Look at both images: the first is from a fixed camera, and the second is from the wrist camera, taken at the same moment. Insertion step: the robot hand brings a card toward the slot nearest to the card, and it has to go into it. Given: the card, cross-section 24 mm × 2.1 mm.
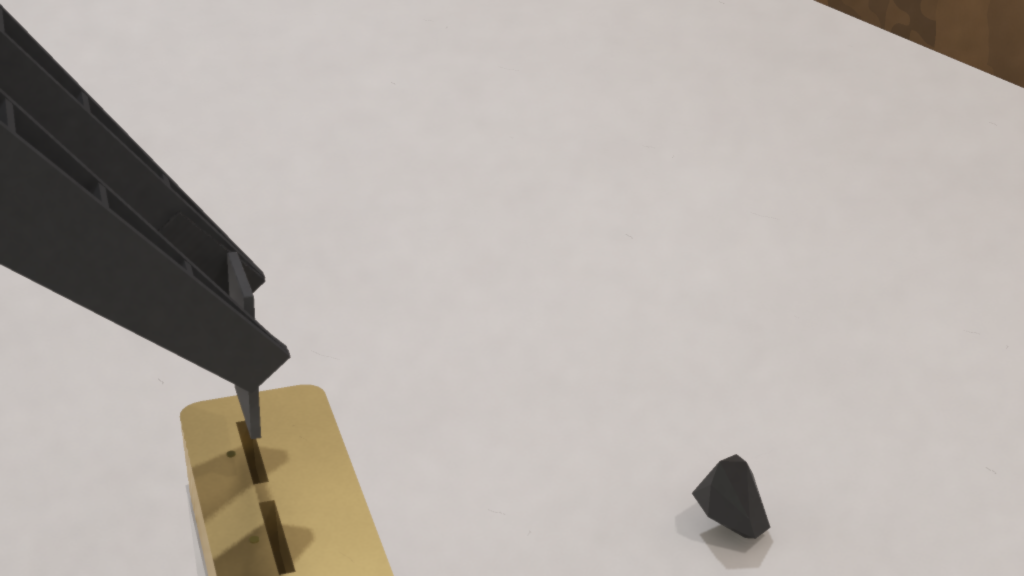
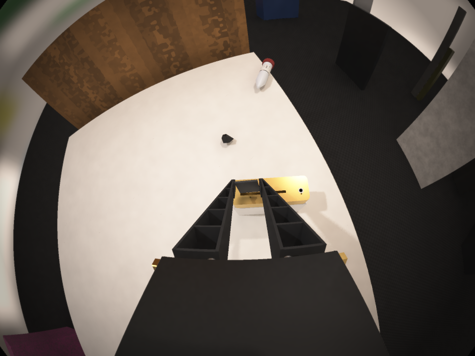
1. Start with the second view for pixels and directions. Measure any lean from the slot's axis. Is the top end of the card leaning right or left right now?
Left

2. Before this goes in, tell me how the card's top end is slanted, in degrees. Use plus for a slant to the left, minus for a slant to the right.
+4°

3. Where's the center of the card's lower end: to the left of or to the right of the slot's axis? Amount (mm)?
0.2 mm right

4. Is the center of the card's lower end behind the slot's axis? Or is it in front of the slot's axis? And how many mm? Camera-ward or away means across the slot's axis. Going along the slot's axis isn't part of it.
0.0 mm

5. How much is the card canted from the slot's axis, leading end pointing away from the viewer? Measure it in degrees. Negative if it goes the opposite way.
-4
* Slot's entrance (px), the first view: (251, 451)
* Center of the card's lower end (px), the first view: (247, 413)
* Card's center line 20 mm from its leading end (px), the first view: (243, 326)
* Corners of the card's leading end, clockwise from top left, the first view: (234, 389), (244, 387), (261, 438), (251, 439)
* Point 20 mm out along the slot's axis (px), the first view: (242, 370)
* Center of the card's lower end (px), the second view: (250, 191)
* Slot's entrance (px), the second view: (250, 193)
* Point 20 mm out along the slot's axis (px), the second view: (249, 189)
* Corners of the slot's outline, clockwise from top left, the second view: (240, 193), (260, 191), (260, 194), (240, 195)
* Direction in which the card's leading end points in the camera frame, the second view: [0.20, 0.40, 0.90]
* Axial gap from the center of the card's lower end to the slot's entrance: 9.7 mm
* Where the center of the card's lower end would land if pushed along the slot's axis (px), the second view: (250, 193)
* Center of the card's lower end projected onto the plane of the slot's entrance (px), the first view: (252, 451)

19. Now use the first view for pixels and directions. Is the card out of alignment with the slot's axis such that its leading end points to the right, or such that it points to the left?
Left

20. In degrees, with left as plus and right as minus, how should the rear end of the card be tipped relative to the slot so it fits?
+3°
